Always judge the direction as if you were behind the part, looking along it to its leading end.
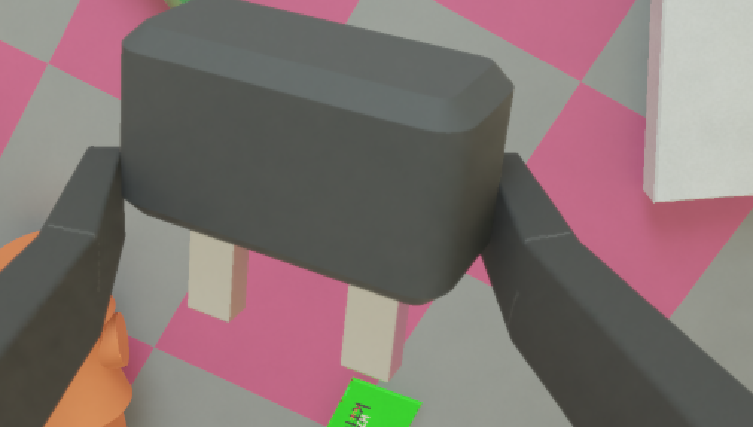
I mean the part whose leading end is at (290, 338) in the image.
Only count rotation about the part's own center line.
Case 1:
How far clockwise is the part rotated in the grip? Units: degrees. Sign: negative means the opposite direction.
29
